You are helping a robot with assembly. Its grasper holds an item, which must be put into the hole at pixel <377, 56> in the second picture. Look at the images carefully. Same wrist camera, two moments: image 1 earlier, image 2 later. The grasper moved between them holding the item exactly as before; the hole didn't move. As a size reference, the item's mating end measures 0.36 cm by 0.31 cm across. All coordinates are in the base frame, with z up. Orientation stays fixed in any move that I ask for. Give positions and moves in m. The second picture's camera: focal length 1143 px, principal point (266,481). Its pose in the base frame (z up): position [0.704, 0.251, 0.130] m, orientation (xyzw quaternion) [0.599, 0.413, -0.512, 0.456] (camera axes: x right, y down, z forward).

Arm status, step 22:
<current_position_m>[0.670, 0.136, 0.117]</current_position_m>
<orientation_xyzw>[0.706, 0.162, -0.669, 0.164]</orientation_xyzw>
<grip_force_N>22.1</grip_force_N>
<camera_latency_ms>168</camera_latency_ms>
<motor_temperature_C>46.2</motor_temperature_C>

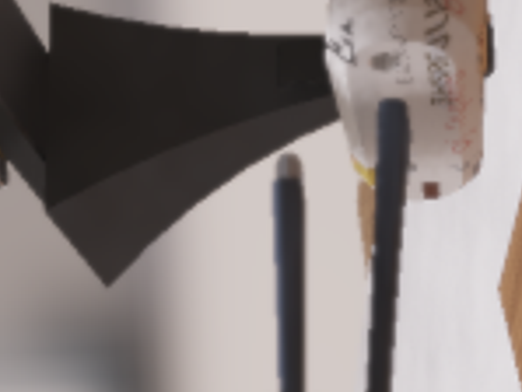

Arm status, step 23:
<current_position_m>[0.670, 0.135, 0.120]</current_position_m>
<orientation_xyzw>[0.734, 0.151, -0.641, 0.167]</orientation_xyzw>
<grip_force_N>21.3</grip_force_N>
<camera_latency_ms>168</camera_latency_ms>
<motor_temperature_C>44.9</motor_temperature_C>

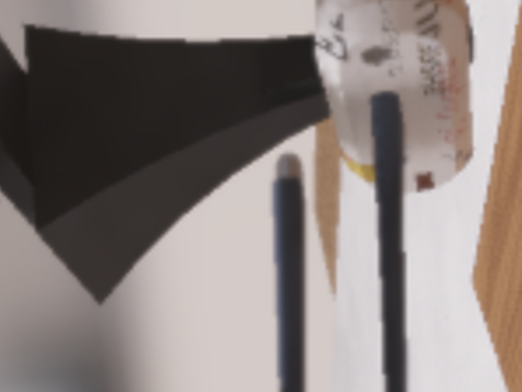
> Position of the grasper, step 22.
[0.670, 0.136, 0.117]
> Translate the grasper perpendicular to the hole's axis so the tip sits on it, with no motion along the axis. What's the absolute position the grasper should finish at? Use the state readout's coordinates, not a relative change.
[0.671, 0.138, 0.110]
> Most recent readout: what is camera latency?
168 ms
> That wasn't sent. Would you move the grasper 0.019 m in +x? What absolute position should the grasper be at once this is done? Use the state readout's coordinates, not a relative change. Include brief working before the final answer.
Now at [0.670, 0.135, 0.120]
Move by [0.019, 0.000, 0.000]
x: 0.670 + 0.019 = 0.689
y: 0.135 + 0.000 = 0.135
z: 0.120 + 0.000 = 0.120
Final answer: [0.689, 0.135, 0.120]
